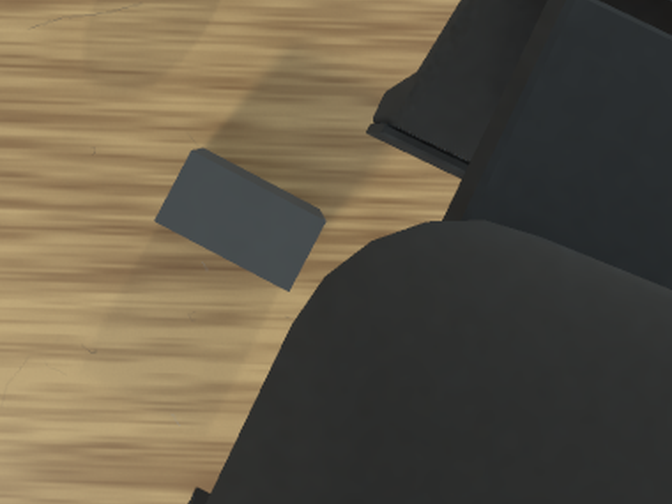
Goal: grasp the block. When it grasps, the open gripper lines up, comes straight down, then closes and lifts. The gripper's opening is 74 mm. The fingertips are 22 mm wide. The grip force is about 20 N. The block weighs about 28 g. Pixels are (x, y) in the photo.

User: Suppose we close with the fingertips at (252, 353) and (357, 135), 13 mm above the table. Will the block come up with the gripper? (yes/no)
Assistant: yes
